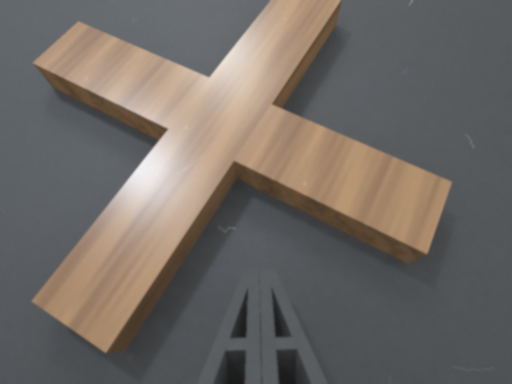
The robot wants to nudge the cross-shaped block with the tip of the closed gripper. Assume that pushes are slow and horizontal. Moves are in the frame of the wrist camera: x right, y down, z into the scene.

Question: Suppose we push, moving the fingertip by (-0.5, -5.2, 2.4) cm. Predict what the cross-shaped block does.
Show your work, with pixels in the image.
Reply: The push goes from (259, 287) to (245, 124).
In the image, it goes mostly up.
The center of mass is at (222, 127).
The push's line passes right of the center of mass.
Pushing up, right of the center of mass, turns it counterclockwise.
Answer: It slides, and turns counterclockwise by about 10° (seen from above).
